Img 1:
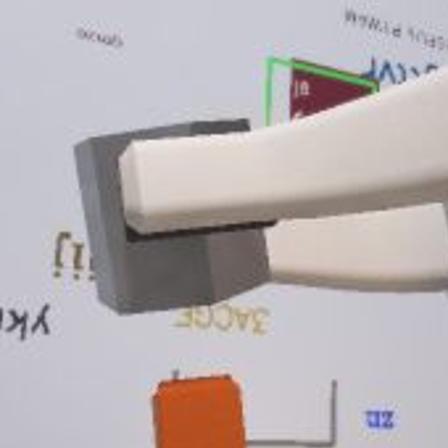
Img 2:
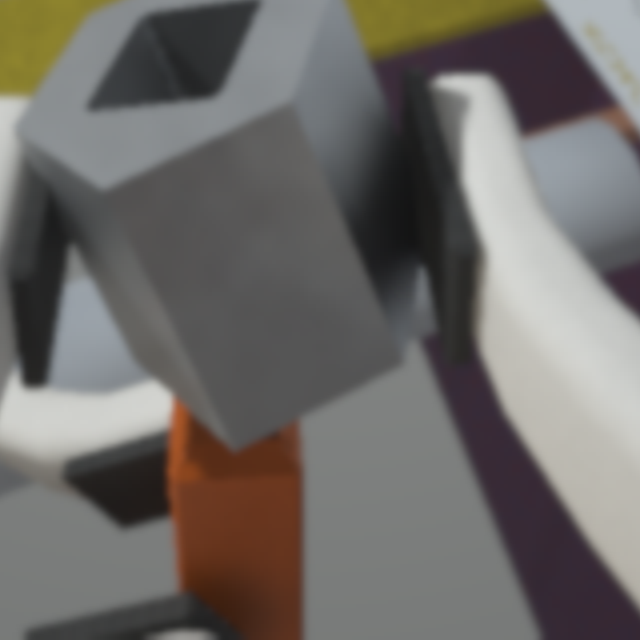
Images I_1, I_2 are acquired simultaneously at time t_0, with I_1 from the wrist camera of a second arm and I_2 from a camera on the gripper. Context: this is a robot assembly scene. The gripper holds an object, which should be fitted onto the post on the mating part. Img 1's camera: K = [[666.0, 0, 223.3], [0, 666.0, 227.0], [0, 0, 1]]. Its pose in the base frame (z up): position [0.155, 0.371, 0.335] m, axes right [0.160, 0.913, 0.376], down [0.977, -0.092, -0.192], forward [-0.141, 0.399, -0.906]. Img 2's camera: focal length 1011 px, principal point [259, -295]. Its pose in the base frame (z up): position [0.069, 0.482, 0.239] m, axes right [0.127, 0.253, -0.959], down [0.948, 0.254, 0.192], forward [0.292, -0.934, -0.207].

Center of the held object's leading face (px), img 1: [183, 292]
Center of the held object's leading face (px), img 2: [285, 288]
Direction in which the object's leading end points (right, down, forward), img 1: [0.14, 0.99, 0.09]
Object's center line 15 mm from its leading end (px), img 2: [227, 162]
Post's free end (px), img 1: [192, 379]
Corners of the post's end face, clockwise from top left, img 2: [182, 348], [283, 342], [291, 448], [179, 455]
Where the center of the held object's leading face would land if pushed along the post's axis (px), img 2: [287, 396]
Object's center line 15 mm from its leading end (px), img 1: [170, 205]
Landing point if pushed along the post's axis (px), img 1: [191, 380]
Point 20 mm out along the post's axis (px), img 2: [228, 246]
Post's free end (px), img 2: [234, 396]
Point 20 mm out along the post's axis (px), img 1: [181, 255]
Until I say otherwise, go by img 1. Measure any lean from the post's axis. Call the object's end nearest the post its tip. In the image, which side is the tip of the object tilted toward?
Right
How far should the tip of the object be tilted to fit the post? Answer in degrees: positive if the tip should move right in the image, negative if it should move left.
-4°
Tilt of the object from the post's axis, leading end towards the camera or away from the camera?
Away
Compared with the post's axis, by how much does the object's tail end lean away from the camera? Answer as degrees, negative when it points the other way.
-20
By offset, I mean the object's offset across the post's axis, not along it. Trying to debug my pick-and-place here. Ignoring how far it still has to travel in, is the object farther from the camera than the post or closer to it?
Farther
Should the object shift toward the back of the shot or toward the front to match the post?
Toward the front
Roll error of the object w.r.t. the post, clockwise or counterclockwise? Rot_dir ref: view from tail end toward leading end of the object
Clockwise
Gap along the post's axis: 14.7 mm
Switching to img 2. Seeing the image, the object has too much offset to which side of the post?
The right
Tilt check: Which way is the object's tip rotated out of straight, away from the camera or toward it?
The tip is rotated 6° toward the camera.
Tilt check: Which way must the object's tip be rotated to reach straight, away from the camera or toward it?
The tip must be rotated 6° away from the camera.
